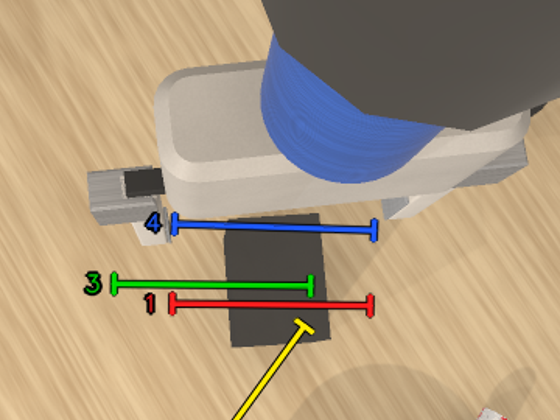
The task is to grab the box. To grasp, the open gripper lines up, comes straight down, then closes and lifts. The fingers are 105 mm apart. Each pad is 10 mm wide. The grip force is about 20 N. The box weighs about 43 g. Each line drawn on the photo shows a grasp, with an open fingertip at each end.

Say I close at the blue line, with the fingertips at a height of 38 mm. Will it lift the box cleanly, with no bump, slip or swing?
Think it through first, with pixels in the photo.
Open fingertips: (174, 224) and (374, 230)
Way in: clear.
The fingers overlap it by 23 mm from their tips.
Width at the pads: 45 mm
Once gripped, the pads press on it head-on.
Weight: about 43 g
Center of mass: (272, 285), 30 mm horizontally from the middle of where it's gripped
The pads can hold that.
Answer: Yes
